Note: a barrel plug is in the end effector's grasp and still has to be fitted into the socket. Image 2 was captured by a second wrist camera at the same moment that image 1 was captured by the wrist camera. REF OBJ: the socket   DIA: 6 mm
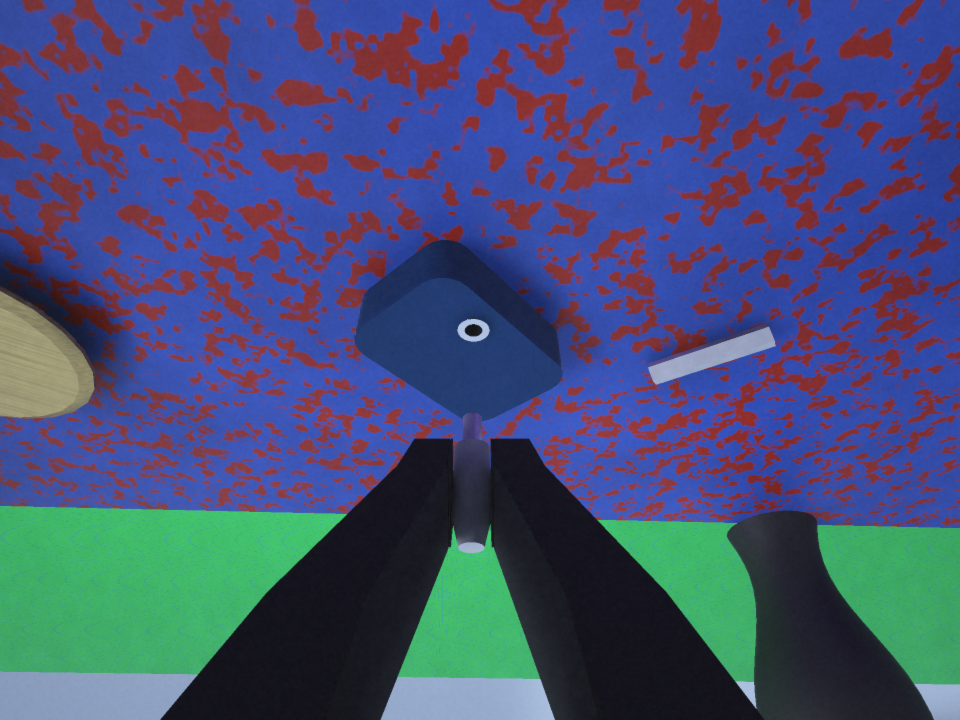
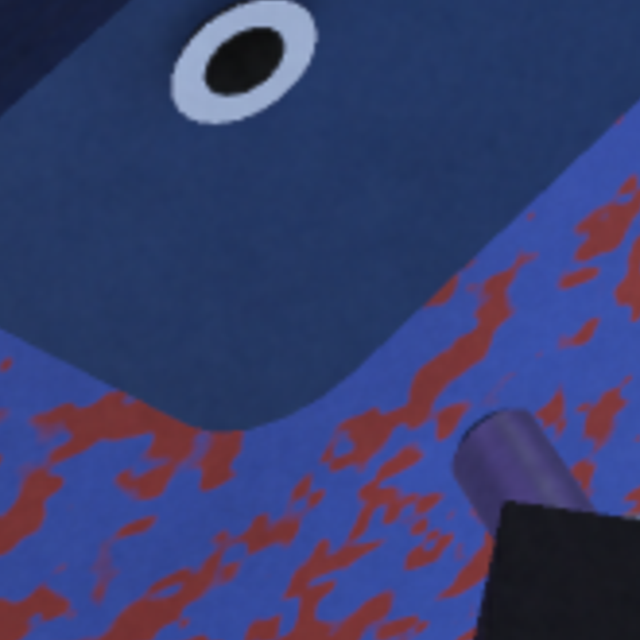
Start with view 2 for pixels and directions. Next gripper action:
It's lined up and straight, so push it straight in.
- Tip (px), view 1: (472, 415)
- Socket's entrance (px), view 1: (473, 330)
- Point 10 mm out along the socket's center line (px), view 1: (473, 352)
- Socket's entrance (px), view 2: (244, 61)
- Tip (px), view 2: (486, 435)
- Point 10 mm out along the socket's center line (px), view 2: (305, 156)
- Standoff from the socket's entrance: 34.8 mm
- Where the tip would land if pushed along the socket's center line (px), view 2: (245, 61)
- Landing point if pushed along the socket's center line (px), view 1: (473, 330)
